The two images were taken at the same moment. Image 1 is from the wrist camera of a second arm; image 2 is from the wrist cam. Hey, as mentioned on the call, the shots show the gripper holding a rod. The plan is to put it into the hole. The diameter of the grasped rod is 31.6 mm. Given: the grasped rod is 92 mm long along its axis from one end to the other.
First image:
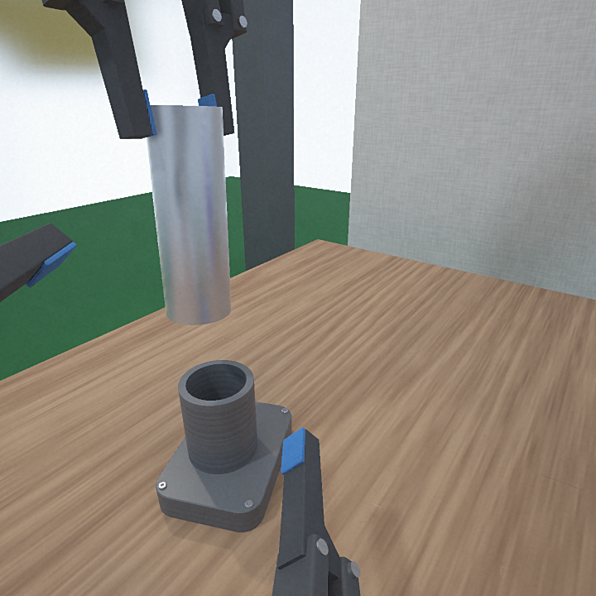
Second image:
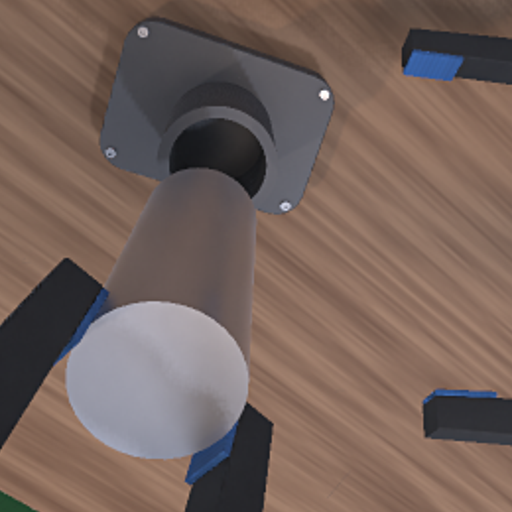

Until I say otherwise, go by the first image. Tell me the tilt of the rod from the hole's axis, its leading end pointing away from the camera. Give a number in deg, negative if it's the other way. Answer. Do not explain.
-2
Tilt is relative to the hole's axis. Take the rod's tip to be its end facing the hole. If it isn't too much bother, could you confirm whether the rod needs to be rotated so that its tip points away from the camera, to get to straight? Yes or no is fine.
Yes
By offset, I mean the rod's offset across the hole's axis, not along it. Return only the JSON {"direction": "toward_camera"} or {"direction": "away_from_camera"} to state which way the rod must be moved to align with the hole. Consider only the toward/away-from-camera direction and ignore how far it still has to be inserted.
{"direction": "toward_camera"}
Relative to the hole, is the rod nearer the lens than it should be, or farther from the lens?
Farther
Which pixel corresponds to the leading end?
(199, 310)
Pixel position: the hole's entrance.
(216, 381)
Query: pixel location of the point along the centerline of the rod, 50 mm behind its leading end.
(191, 209)
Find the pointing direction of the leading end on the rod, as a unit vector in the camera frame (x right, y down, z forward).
[-0.02, 0.92, 0.40]
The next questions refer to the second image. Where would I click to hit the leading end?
(201, 221)
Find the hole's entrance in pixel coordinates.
(218, 165)
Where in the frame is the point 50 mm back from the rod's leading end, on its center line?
(183, 289)
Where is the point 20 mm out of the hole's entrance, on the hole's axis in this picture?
(216, 183)
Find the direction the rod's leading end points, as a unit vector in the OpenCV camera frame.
[-0.10, -0.35, 0.93]
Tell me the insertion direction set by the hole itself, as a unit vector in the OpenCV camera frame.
[-0.14, -0.37, 0.92]
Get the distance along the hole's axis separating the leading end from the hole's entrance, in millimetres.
40.1 mm
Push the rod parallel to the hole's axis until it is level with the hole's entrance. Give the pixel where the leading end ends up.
(205, 181)
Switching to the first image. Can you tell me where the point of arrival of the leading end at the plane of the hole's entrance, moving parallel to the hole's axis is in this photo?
(206, 376)
